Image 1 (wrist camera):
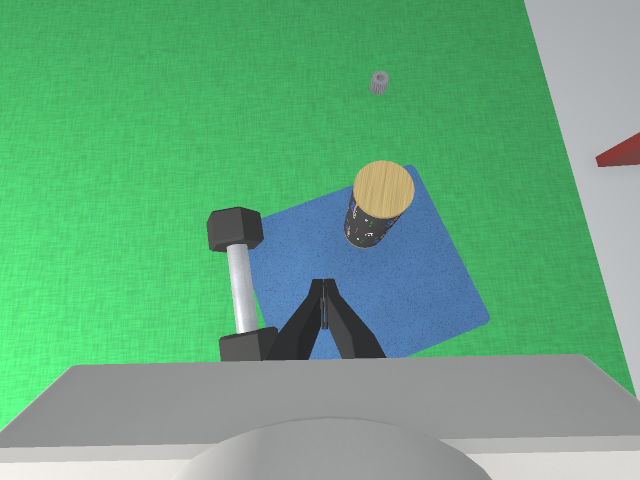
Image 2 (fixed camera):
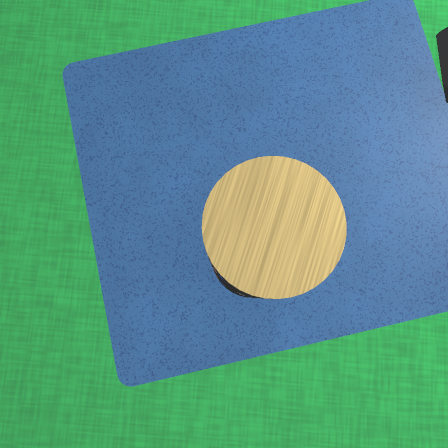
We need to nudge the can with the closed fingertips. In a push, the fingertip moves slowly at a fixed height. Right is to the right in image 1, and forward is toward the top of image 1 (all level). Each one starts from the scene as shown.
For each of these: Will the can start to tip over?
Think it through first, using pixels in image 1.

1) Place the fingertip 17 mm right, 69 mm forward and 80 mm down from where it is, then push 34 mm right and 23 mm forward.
Center of mass: (371, 212)
Path: (343, 218) to (380, 193)
The push is 128 mm up, and the edge of the base is 26 mm past the center of mass.
Tipping takes table friction over about 0.2, and most tables have more.
Answer: Yes

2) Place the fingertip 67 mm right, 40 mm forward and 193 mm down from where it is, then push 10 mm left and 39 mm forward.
Center of mass: (371, 212)
Path: (378, 268) to (368, 237)
The push is 15 mm up, and the edge of the base is 26 mm past the center of mass.
Tipping takes table friction over about 1.7, and most tables have less.
Answer: No
